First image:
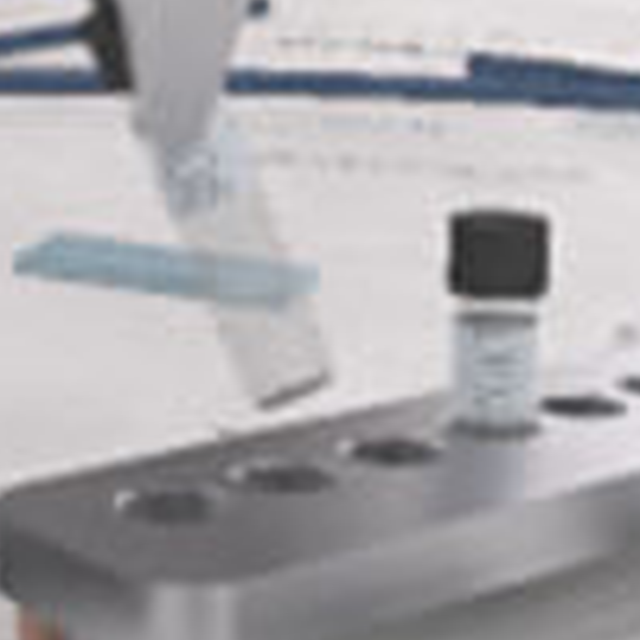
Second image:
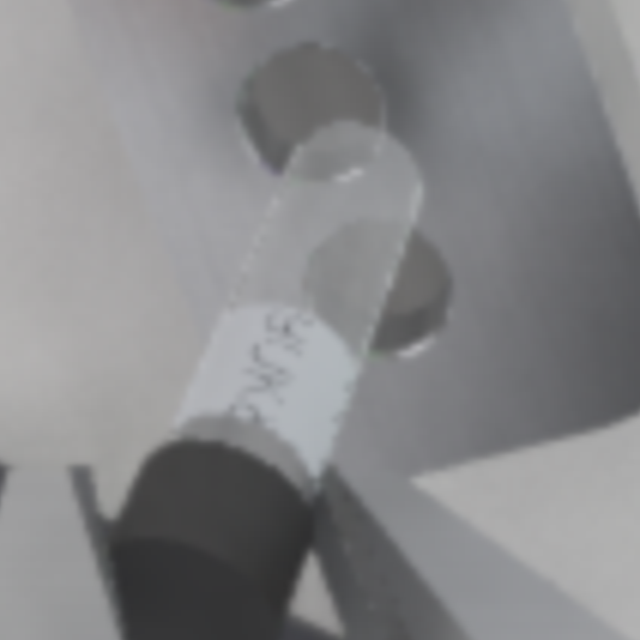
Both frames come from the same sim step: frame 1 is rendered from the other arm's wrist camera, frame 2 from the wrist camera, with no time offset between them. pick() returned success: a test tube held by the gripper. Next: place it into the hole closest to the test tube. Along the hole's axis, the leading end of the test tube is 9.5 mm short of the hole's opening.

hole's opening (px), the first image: (288,476)
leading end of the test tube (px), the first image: (294,392)
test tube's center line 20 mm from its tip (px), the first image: (212,194)
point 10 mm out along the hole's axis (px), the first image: (290,376)
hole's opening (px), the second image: (311,115)
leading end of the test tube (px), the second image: (359,170)
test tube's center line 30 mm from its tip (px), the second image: (233,483)
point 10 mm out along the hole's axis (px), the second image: (299,156)
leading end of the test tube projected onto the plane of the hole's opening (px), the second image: (367,130)
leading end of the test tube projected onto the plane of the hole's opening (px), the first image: (293,489)
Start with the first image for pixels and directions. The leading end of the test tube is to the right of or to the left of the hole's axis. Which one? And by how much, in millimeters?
right, 0.5 mm
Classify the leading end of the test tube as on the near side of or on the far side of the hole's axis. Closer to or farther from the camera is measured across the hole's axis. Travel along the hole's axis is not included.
near side
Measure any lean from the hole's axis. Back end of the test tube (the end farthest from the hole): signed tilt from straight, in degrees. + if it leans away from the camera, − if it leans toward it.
3°
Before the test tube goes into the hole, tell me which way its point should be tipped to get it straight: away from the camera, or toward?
Away
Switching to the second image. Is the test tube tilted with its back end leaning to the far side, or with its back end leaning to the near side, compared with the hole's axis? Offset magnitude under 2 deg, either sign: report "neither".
far side
